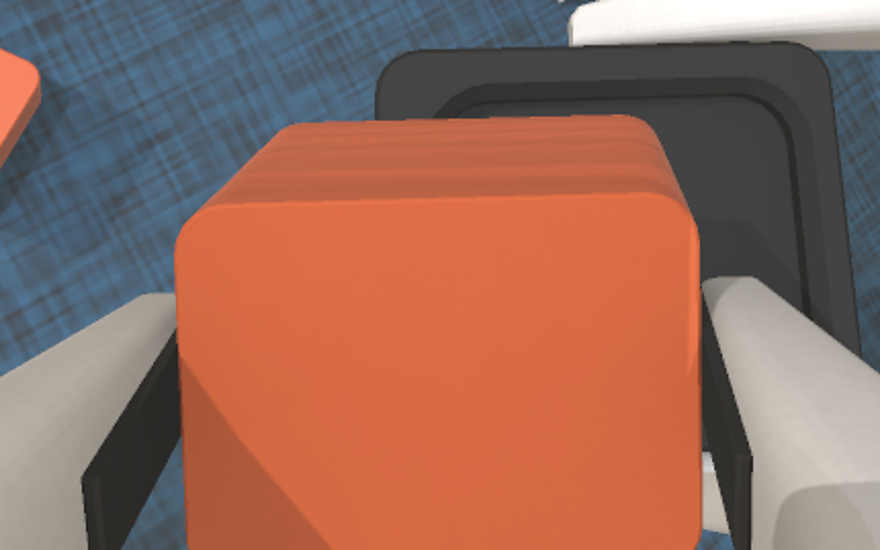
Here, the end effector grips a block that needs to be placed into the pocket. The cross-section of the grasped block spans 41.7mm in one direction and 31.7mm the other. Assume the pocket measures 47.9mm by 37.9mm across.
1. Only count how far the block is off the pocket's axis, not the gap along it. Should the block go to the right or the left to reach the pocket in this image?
The right

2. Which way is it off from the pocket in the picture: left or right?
Left

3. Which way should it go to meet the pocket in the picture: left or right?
Right

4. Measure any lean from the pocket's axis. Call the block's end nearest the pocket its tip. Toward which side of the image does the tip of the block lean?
Right

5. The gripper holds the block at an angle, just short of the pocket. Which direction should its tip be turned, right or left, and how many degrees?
Left, 6 degrees

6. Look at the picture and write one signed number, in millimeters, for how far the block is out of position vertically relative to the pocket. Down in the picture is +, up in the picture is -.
+2.1 mm

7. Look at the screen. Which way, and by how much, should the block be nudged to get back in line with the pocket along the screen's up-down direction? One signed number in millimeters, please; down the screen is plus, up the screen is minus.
-2.1 mm

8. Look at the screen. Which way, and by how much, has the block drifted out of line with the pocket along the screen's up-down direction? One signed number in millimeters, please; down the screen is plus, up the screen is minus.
+2.1 mm

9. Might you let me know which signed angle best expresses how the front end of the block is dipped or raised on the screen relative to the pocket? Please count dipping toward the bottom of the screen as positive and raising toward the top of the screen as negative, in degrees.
-19°

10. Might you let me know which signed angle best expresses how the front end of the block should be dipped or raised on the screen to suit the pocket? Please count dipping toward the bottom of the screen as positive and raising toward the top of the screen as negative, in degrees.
+19°
